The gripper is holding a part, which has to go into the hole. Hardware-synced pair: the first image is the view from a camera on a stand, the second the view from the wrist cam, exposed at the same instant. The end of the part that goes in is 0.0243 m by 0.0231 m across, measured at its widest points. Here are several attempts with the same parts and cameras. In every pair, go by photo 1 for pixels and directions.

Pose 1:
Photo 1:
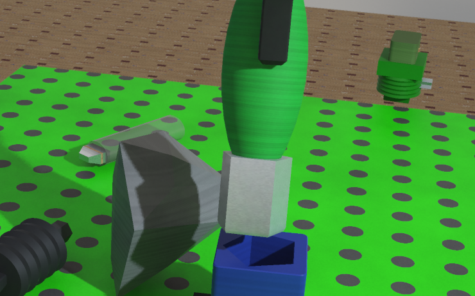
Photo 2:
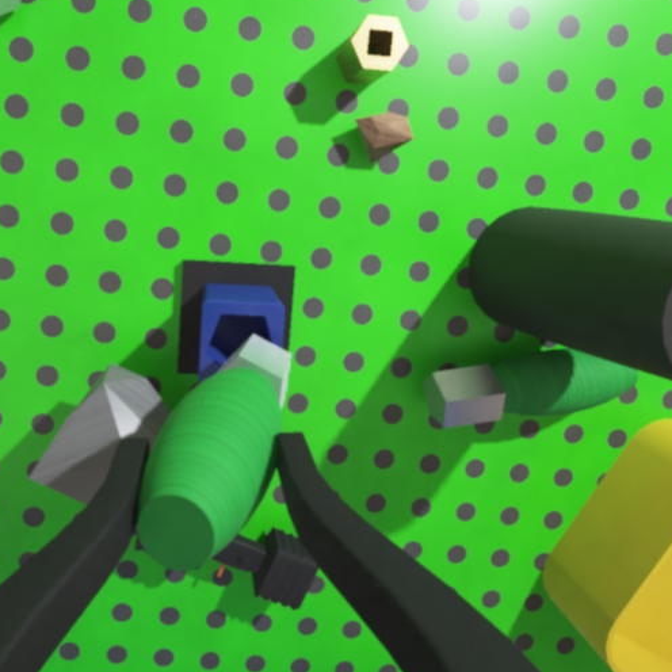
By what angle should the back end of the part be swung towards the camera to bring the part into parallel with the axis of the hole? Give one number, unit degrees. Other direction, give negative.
16
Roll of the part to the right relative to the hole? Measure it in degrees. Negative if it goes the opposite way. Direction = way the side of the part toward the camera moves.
-21
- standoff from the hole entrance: 10.8 mm

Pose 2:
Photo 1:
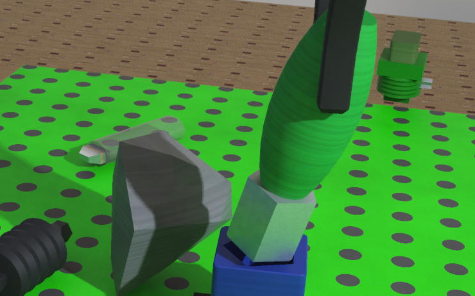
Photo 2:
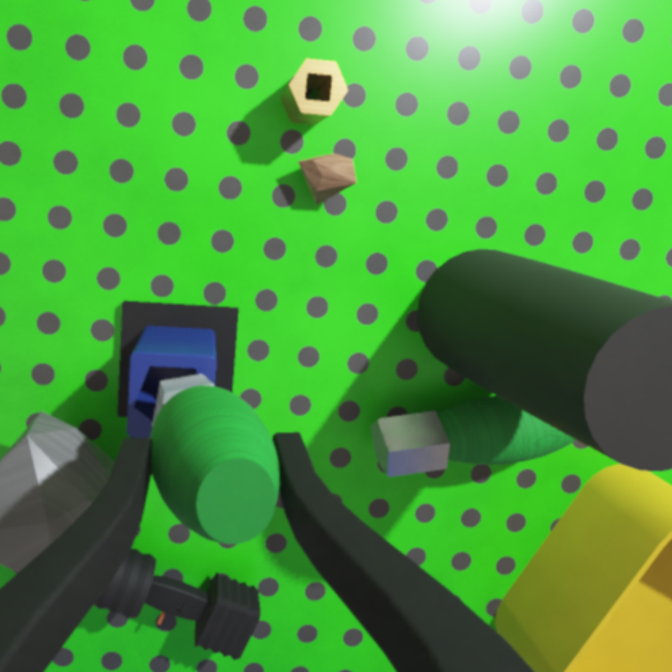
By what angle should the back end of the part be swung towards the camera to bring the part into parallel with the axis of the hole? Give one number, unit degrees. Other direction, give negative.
-8
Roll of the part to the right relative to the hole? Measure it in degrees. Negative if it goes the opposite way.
11
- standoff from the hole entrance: 5.3 mm

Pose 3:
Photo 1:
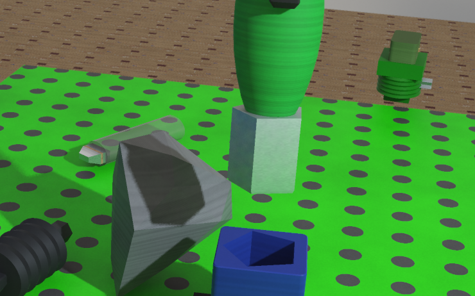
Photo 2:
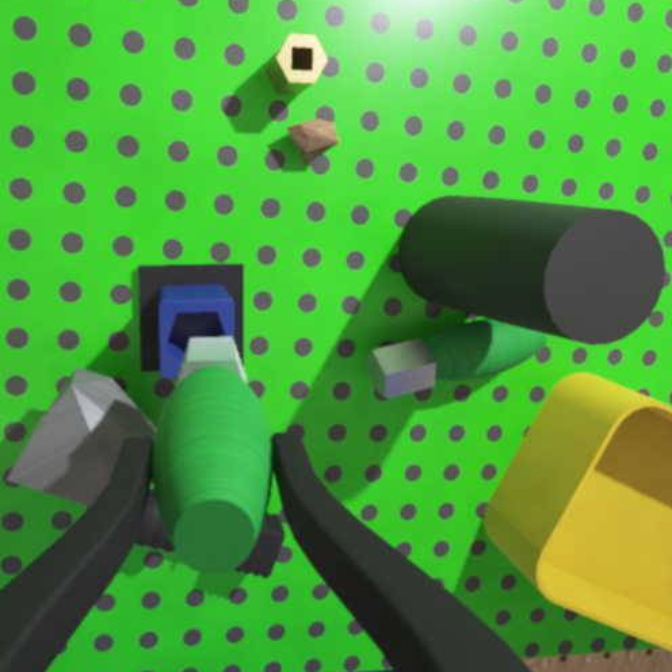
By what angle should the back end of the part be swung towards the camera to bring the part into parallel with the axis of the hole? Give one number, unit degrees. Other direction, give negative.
5
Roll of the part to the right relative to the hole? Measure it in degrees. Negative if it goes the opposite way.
1
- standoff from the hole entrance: 27.4 mm
